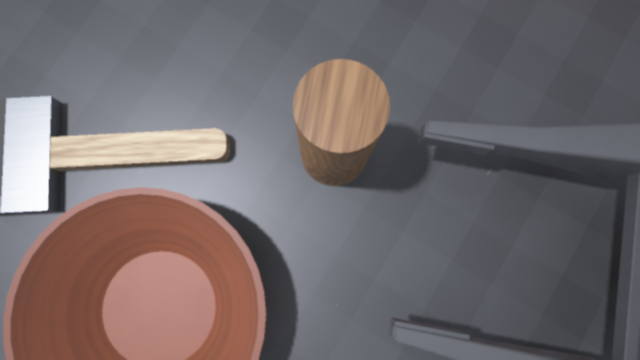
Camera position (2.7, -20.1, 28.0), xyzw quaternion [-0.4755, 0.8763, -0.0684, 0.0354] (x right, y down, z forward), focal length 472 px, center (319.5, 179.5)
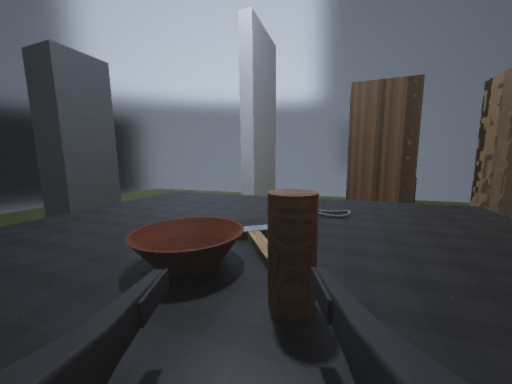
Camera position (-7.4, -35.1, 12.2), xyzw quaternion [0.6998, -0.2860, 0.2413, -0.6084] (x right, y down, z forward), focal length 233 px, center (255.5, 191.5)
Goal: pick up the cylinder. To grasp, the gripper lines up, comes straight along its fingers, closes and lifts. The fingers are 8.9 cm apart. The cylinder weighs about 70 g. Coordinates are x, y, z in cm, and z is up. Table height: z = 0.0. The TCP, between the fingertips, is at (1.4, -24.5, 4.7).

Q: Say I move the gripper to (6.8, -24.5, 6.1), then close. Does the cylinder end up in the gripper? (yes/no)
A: yes

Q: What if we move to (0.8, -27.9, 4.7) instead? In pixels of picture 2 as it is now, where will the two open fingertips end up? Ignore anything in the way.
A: (187, 306) and (362, 304)

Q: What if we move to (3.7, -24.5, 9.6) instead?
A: (199, 196) and (332, 195)
